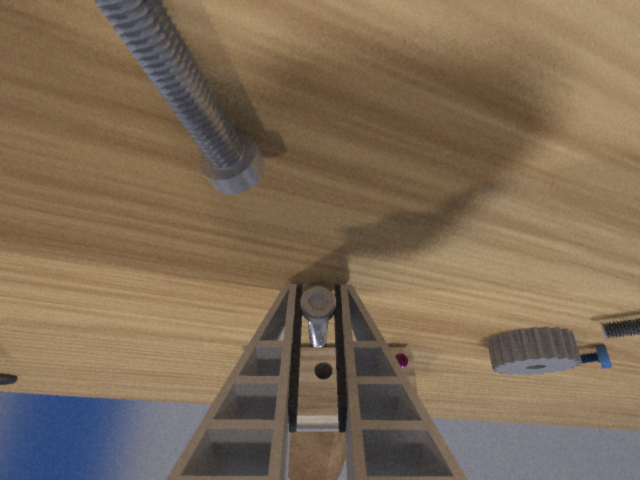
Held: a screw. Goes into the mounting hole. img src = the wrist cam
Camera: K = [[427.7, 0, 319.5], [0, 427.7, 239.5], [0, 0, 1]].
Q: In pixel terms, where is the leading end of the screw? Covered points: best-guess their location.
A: (318, 338)
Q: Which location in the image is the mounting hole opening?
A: (323, 370)
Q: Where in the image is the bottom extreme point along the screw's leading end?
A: (318, 347)
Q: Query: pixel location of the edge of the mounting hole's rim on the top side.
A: (323, 360)
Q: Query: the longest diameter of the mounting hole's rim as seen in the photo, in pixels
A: 19
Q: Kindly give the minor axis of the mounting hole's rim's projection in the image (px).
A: 18
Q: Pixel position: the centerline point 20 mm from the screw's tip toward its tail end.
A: (318, 319)
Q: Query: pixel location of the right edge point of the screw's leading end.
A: (326, 338)
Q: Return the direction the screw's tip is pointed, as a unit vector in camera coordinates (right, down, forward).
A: [-0.01, 0.48, 0.88]
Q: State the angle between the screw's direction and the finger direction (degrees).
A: 62.0
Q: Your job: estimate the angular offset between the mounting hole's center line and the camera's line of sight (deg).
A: 11.5
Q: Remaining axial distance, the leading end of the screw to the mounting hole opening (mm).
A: Hard to tell when looking along the axis: roughly 24 to 43 mm. A look from the side would settle it.
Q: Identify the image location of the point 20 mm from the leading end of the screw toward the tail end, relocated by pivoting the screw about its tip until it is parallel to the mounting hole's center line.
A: (318, 320)
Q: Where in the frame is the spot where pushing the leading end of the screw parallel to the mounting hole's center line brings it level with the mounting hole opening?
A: (317, 363)
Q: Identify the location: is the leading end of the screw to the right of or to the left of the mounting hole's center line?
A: left
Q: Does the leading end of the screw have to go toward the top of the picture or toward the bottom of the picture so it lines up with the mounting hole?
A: down
